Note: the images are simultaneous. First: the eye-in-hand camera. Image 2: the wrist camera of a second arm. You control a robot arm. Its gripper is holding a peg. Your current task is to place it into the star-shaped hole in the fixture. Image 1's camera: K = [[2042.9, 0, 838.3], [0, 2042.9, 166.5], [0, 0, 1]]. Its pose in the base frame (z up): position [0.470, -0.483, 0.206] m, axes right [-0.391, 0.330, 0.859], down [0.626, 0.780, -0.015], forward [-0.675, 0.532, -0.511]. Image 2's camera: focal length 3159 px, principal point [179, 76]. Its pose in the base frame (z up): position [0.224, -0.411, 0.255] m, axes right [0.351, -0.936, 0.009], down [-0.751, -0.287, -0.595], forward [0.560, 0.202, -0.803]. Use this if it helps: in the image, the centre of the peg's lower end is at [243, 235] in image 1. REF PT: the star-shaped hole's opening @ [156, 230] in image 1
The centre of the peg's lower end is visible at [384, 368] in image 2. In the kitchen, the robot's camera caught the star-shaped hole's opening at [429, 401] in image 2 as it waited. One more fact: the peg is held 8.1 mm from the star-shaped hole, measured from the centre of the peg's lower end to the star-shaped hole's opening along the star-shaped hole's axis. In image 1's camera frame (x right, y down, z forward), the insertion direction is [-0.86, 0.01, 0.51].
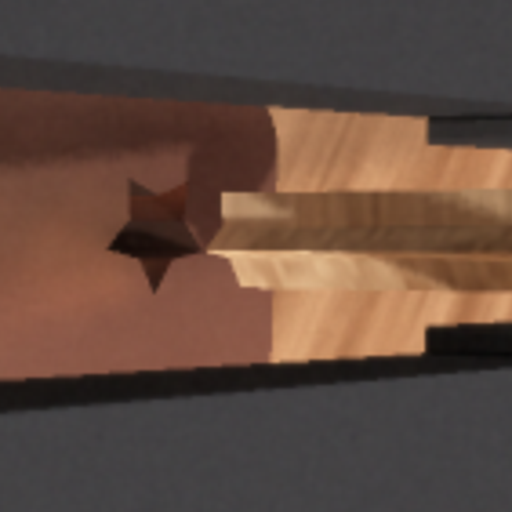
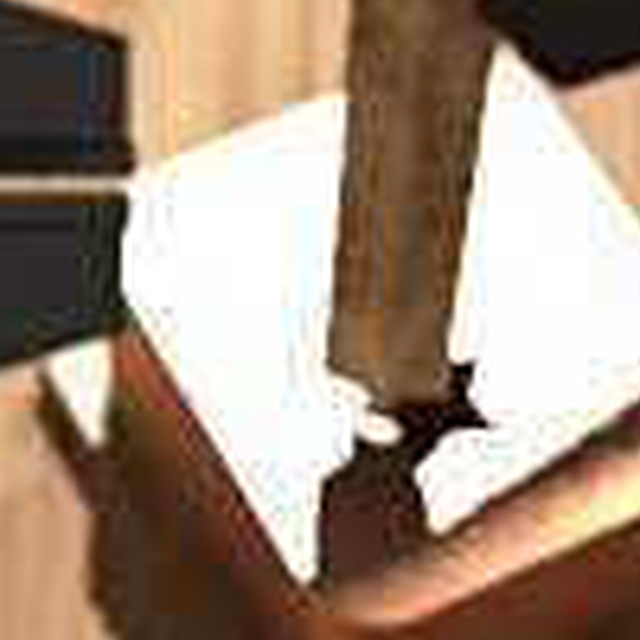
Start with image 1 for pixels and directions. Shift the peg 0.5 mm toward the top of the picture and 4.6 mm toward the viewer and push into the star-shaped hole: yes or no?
Yes. It's already straight, so go ahead.
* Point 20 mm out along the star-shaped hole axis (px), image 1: [292, 231]
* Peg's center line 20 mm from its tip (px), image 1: [383, 236]
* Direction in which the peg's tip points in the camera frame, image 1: [-0.86, 0.02, 0.51]
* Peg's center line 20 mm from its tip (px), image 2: [401, 227]
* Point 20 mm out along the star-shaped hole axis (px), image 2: [448, 267]
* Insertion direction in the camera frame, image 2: [-0.01, 0.60, 0.80]
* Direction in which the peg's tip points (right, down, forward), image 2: [-0.01, 0.59, 0.80]
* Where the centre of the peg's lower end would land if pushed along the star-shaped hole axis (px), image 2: [378, 420]
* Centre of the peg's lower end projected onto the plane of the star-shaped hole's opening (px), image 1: [190, 235]
